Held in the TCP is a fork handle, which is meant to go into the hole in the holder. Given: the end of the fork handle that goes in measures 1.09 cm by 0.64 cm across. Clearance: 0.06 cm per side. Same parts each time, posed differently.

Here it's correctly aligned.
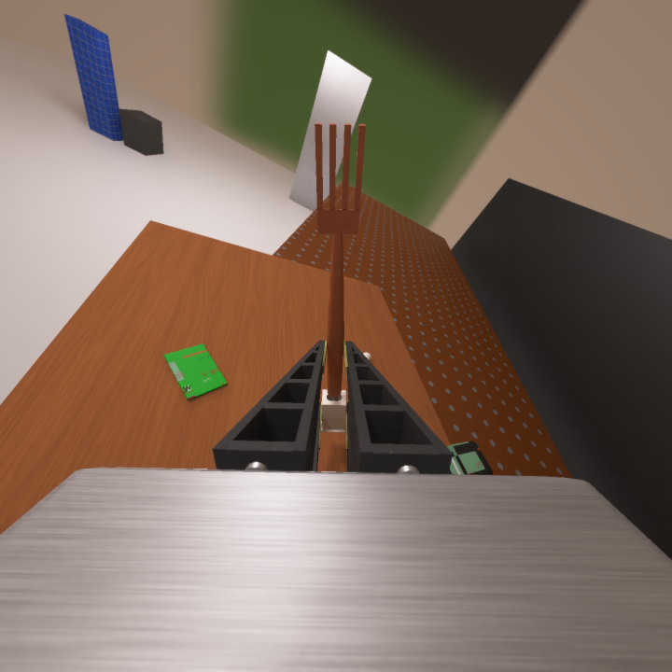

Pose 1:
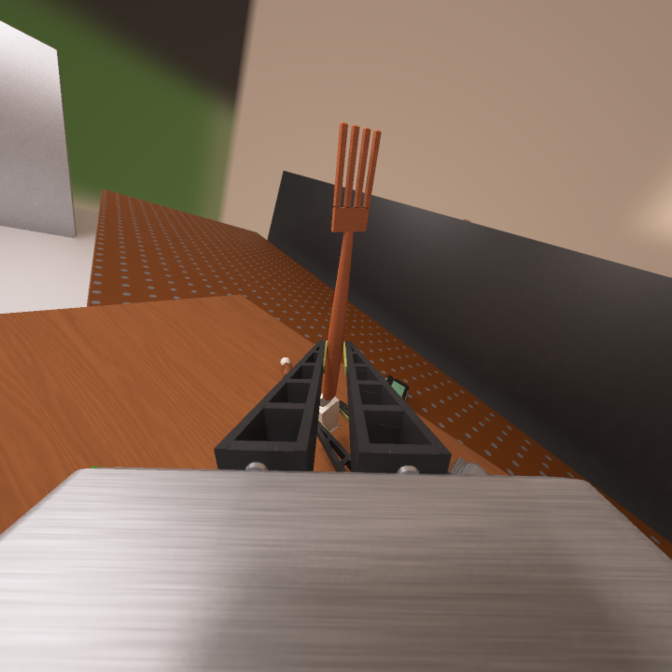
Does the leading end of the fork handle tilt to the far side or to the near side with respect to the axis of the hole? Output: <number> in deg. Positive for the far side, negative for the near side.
-4
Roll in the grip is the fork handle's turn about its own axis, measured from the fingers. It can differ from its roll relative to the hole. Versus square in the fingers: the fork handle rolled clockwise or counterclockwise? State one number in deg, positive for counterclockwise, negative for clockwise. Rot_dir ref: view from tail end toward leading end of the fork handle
+31
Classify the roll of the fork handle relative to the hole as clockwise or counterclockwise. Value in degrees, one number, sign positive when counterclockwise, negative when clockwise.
-14
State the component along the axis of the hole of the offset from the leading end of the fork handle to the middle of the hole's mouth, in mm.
9 mm

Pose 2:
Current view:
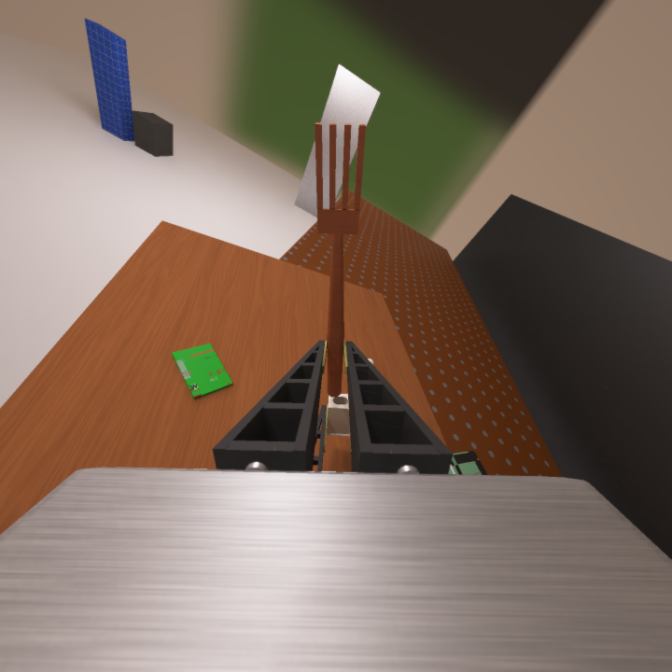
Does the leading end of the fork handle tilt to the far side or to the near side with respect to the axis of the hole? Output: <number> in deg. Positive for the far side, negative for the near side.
+1
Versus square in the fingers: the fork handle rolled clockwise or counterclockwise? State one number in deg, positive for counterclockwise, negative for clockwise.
0
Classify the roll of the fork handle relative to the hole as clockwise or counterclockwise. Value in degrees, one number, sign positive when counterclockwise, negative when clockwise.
+1
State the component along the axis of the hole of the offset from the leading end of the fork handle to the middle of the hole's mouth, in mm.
7 mm

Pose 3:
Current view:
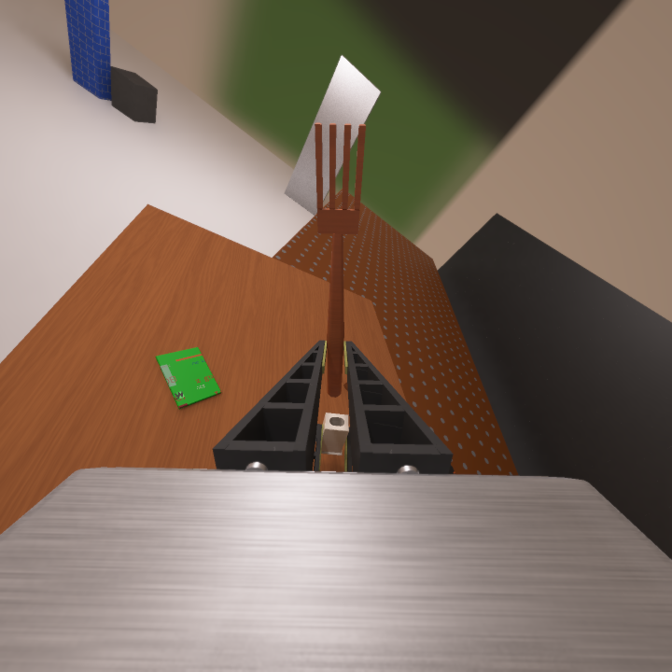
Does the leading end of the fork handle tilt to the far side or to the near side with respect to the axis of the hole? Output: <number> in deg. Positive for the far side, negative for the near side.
+2
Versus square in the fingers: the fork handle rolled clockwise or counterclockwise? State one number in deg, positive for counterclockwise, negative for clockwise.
0
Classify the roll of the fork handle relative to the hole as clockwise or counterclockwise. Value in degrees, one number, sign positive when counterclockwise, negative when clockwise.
0
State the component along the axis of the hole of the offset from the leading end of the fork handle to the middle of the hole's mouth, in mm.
18 mm

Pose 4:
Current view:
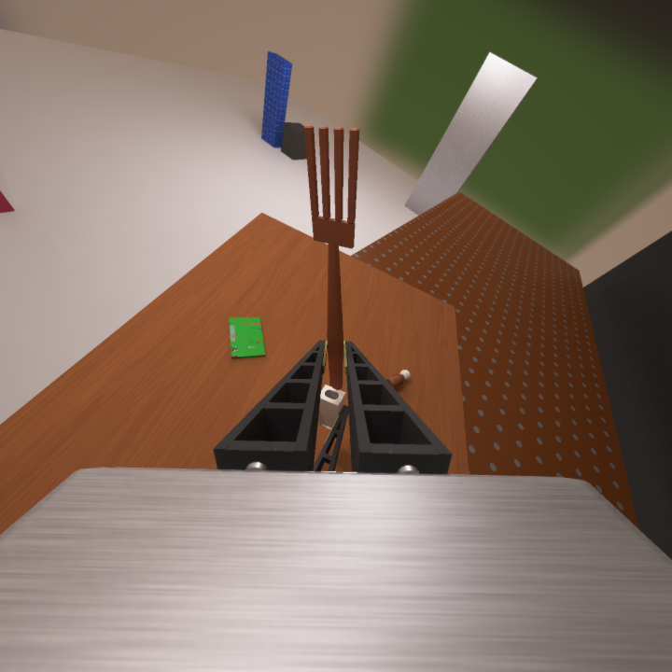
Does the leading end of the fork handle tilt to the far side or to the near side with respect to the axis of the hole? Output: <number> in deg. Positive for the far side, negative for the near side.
+9
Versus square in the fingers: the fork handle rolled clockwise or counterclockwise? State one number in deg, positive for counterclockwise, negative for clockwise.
-25
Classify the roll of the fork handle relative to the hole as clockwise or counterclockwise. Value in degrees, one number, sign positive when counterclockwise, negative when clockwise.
0
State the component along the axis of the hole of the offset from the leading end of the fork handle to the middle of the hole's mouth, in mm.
6 mm

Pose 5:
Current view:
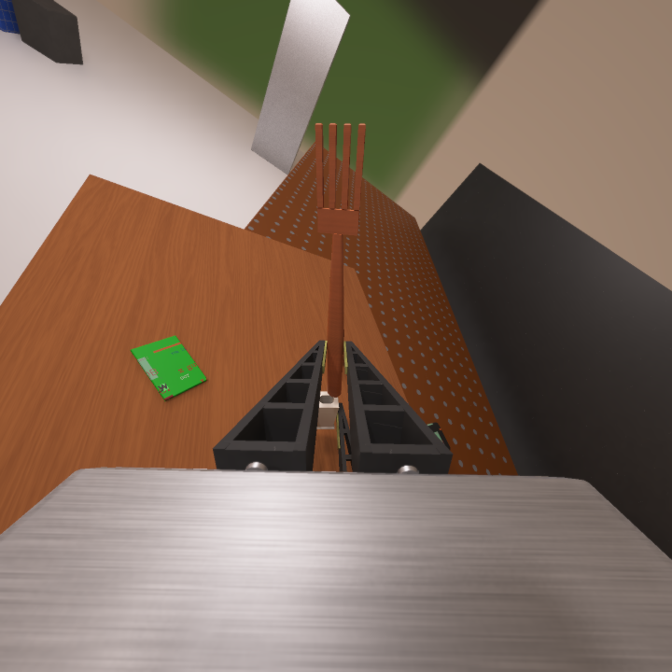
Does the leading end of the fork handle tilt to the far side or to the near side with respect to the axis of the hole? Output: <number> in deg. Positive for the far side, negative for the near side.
-5
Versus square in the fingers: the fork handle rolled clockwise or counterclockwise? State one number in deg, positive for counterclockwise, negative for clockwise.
-11
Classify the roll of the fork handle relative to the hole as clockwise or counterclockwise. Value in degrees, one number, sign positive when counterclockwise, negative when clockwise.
-17
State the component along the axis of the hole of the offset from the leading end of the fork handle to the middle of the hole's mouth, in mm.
9 mm

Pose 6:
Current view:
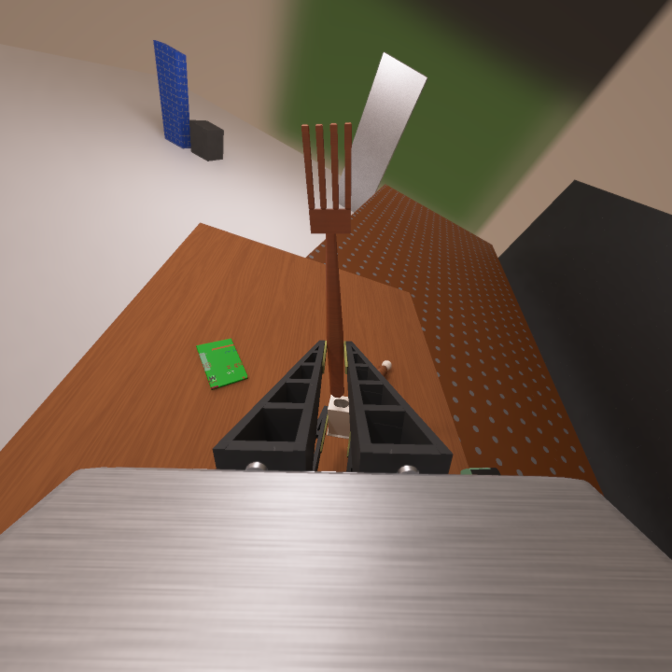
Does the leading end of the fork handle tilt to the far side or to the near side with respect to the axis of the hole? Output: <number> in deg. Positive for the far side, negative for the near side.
0
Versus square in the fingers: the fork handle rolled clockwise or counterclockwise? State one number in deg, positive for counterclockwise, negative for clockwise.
-6
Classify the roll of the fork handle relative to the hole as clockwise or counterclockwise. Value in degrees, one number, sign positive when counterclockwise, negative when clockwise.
+3
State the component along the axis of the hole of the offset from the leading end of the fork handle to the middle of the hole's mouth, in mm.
8 mm

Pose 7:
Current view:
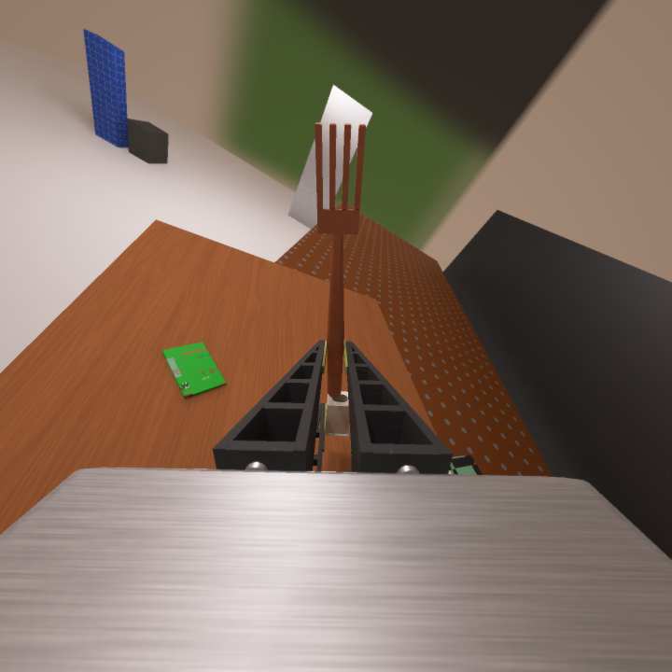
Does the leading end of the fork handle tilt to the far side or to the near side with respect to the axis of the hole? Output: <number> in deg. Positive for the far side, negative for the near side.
+4
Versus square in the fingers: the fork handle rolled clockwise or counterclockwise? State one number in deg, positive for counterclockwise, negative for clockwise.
0
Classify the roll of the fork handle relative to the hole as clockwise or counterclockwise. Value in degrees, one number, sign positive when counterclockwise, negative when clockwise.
0
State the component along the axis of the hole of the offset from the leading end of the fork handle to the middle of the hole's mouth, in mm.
0 mm
